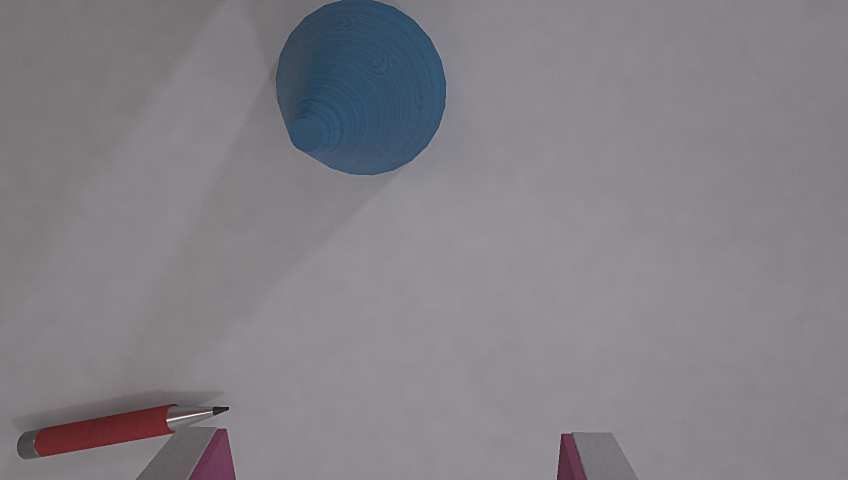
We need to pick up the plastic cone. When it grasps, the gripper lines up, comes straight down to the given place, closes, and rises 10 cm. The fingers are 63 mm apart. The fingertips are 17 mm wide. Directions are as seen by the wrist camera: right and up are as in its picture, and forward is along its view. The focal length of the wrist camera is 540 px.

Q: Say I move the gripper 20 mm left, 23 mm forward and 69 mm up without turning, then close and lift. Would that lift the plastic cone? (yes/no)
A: yes
